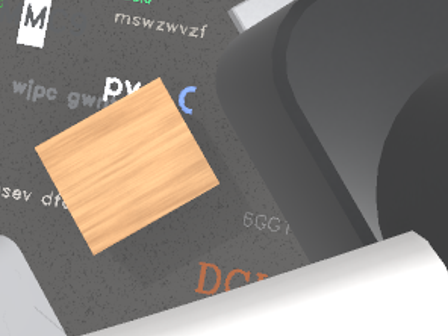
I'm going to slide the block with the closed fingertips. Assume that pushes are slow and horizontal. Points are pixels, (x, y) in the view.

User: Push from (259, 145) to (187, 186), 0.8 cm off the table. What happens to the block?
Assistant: It slides, and turns clockwise by about 10° (seen from above).
